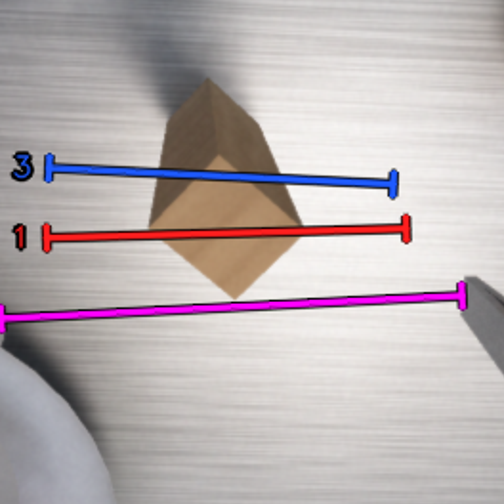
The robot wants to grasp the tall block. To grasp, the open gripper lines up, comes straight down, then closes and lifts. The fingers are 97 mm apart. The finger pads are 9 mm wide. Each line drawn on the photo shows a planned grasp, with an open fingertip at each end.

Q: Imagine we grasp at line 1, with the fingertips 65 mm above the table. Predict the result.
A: A finger catches its edge, and pushes it aside.
